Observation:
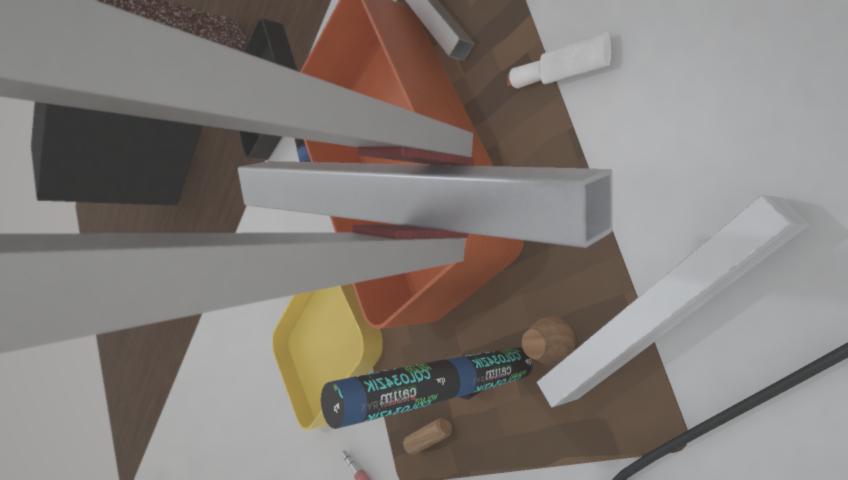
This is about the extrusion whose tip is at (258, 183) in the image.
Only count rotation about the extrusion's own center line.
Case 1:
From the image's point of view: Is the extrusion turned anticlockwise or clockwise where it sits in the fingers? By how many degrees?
14 deg anticlockwise
